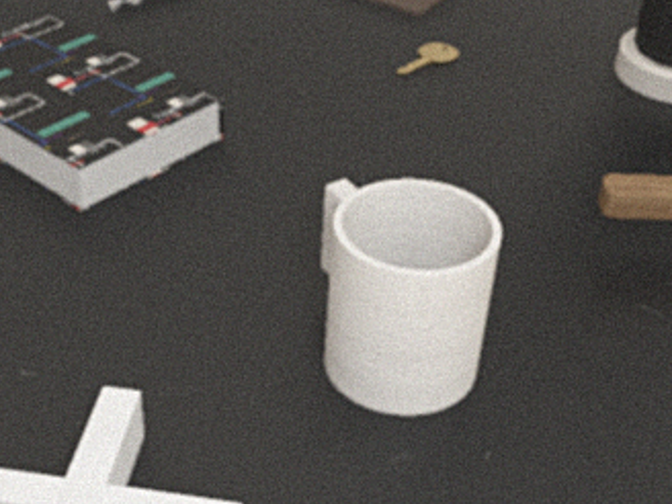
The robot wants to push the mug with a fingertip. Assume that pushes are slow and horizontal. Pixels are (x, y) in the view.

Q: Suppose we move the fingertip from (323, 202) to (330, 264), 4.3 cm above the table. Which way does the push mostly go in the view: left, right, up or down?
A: down

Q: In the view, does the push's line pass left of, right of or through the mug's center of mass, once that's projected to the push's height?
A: Left of it

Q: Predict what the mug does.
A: It slides, and turns counterclockwise by about 20° (seen from above).
